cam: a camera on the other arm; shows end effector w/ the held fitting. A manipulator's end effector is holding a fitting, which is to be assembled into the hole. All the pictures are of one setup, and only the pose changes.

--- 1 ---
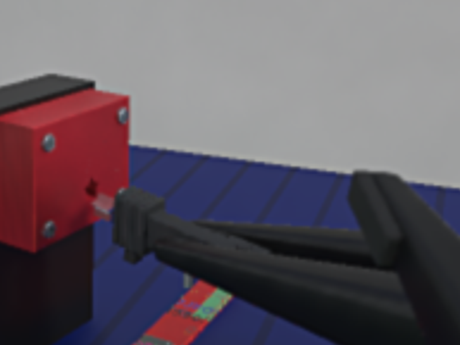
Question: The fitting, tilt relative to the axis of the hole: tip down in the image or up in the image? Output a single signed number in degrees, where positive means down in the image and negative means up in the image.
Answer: -7
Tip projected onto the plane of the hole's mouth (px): (86, 200)

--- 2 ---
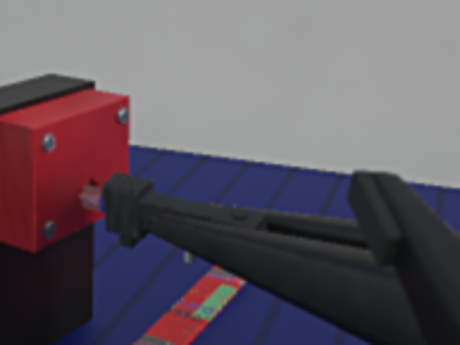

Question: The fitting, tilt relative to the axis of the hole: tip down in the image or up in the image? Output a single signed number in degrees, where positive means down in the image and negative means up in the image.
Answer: 1
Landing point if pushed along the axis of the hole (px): (81, 193)

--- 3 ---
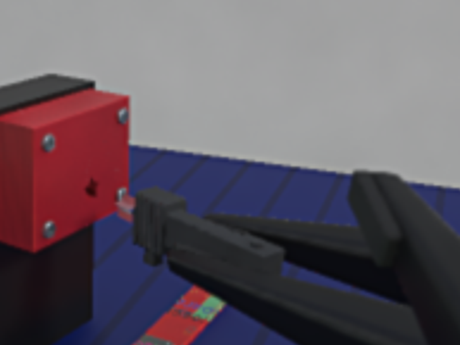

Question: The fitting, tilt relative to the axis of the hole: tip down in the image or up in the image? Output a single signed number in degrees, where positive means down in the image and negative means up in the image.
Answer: -7
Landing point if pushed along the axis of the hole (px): (96, 197)

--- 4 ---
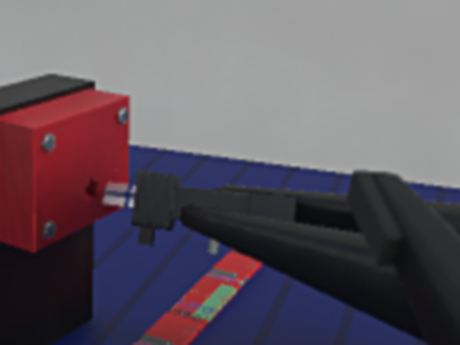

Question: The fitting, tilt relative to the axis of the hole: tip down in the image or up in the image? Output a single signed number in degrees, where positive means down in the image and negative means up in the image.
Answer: 8
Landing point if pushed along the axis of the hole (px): (97, 191)

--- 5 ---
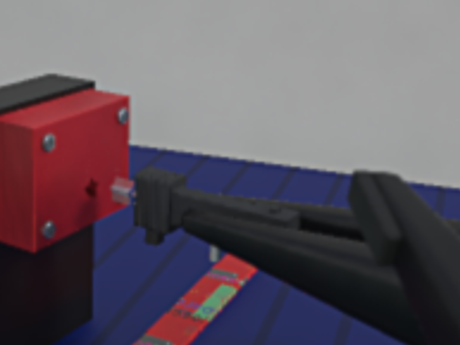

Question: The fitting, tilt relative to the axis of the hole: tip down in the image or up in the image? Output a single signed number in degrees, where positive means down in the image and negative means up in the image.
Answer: 0
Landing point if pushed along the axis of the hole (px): (93, 182)

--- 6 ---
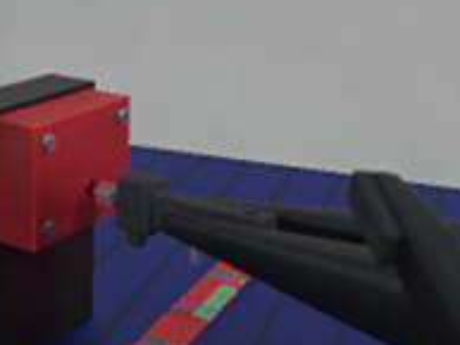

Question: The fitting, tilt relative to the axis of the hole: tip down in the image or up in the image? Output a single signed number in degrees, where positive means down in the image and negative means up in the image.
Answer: 0
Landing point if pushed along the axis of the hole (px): (91, 189)
